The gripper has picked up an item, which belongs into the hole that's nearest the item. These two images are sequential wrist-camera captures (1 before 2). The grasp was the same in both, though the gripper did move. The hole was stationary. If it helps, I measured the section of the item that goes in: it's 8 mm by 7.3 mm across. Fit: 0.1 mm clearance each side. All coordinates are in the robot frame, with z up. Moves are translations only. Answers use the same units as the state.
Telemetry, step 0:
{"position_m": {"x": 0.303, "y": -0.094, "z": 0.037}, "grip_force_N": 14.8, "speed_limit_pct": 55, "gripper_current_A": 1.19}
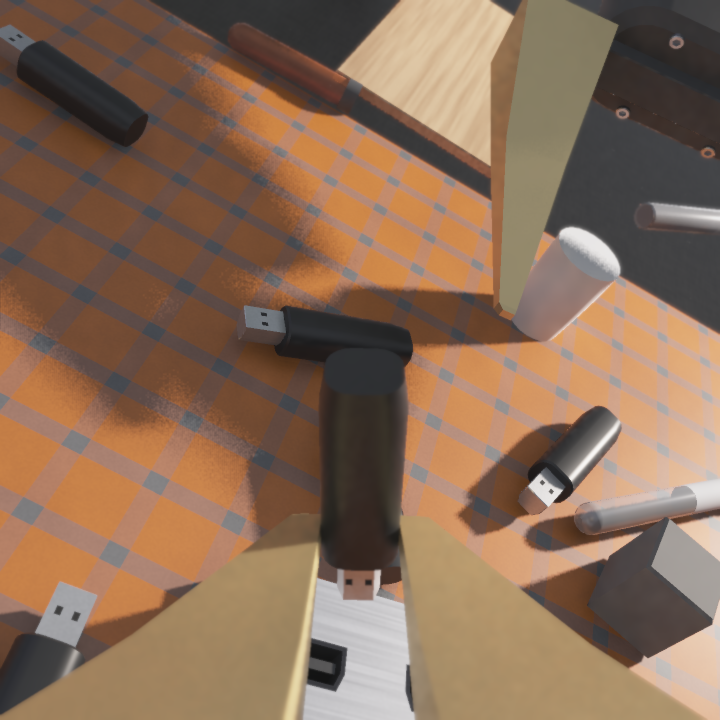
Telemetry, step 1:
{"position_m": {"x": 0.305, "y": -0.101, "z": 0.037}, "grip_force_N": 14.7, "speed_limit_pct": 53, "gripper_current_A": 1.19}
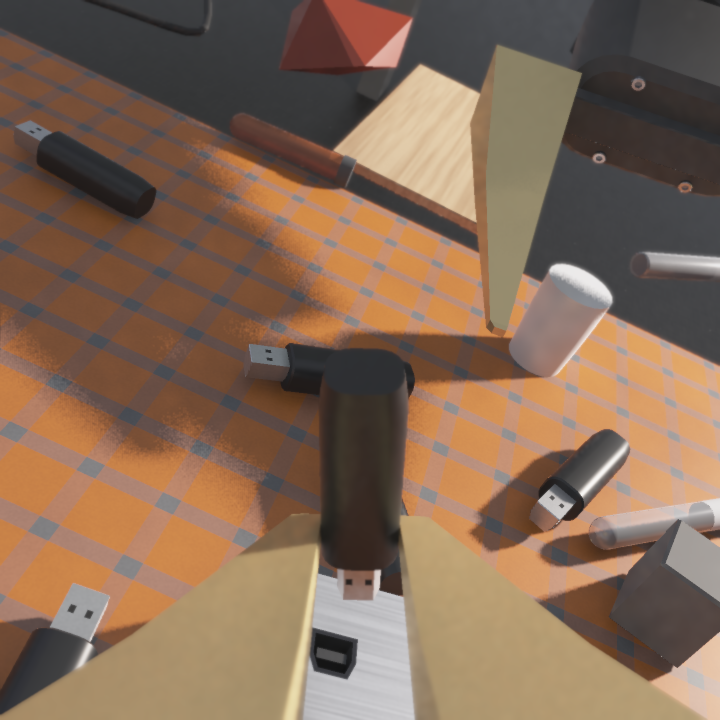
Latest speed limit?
53%
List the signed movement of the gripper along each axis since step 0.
{"x": 0.002, "y": -0.007, "z": 0.000}
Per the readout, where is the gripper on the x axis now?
0.305
